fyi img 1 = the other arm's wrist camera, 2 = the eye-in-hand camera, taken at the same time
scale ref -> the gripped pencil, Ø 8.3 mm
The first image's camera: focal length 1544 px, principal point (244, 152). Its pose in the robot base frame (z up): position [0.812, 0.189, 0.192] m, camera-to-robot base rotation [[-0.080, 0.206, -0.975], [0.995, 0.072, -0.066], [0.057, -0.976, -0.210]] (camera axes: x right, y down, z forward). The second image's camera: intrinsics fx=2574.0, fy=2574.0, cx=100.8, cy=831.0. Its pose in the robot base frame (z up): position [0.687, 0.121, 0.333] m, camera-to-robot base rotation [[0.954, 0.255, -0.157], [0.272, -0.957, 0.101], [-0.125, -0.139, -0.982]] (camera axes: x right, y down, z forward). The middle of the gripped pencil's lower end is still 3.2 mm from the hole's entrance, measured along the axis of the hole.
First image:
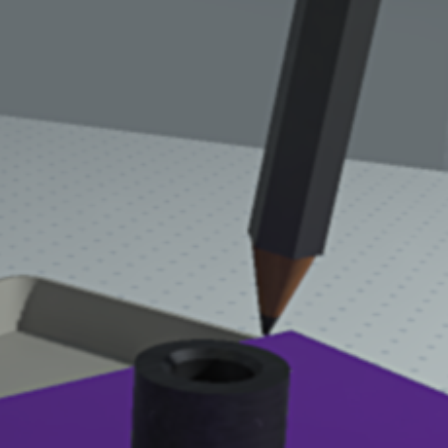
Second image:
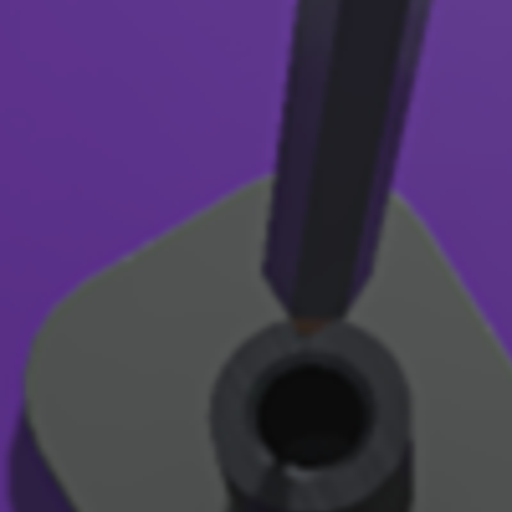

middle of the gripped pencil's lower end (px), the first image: (265, 334)
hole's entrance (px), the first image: (212, 365)
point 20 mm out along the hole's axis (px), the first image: (223, 174)
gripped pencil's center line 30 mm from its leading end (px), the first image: (325, 55)
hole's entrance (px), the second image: (310, 413)
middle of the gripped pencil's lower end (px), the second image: (305, 335)
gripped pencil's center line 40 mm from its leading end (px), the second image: (355, 54)
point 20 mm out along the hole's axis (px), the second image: (297, 329)
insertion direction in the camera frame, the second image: [0.12, 0.14, 0.98]
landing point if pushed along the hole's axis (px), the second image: (307, 348)
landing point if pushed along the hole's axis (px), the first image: (263, 364)
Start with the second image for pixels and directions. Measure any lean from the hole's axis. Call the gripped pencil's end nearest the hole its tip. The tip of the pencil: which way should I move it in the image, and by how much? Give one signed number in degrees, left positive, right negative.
-8°
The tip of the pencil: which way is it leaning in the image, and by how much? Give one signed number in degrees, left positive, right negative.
8°
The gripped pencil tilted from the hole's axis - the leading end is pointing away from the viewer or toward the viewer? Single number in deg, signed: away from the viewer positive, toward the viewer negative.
-6
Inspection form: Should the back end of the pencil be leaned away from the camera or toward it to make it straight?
The back end should be leaned 6° toward the camera.
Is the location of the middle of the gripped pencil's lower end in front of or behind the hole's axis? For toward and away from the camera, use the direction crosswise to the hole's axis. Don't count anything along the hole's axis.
behind
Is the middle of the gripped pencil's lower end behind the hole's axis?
yes
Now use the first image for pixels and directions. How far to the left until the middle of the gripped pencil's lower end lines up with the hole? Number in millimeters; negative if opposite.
5
